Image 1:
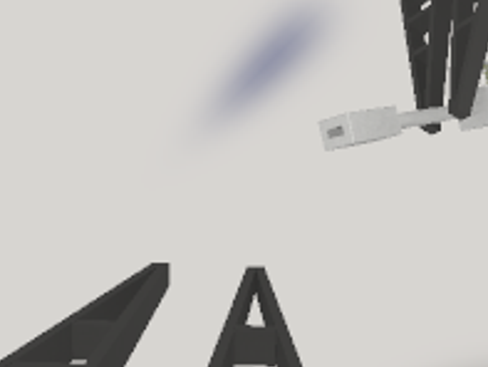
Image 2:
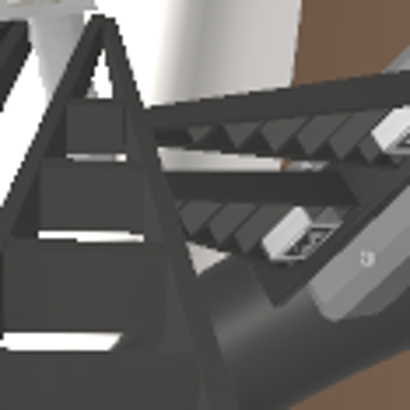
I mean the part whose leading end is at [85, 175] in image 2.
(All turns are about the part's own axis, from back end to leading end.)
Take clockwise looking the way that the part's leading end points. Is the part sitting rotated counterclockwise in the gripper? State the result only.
Yes
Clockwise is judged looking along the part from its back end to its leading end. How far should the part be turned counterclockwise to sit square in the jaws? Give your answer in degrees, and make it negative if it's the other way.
-9
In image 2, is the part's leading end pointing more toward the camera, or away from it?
Away
